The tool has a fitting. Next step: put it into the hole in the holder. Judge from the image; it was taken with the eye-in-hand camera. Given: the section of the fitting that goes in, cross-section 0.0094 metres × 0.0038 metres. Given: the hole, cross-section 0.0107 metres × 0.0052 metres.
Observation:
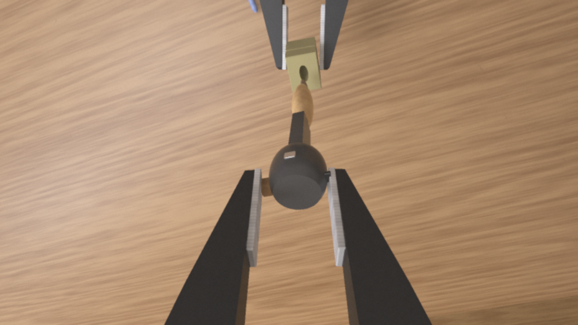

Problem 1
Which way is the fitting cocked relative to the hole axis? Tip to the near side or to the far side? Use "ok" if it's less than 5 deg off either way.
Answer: ok

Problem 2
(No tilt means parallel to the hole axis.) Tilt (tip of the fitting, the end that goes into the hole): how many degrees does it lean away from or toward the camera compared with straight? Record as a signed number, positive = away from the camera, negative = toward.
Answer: 2°

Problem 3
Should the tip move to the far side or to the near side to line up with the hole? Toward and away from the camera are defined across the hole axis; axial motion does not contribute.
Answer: near side

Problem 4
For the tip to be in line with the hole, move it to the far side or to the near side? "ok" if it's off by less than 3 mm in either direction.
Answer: ok

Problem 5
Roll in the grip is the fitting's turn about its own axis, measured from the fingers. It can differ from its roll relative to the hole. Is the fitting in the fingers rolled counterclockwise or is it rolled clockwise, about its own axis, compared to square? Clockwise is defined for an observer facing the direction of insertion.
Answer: counterclockwise

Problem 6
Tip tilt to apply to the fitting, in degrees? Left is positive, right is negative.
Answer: +2°

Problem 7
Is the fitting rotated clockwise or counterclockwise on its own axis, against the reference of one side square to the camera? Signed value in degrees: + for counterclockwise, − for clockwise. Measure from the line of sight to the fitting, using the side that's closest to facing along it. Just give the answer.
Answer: 18

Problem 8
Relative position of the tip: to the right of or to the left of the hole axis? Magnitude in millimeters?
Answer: 0.1 mm right
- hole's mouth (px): [303, 73]
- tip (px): [304, 86]
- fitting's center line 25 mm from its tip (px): [302, 109]
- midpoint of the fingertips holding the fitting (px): [294, 176]
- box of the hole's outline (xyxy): [299, 65, 308, 81]
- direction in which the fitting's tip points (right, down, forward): [0.07, -0.64, 0.77]
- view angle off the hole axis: 27 deg
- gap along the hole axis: 11.2 mm
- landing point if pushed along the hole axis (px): [304, 77]
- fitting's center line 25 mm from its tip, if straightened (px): [304, 110]
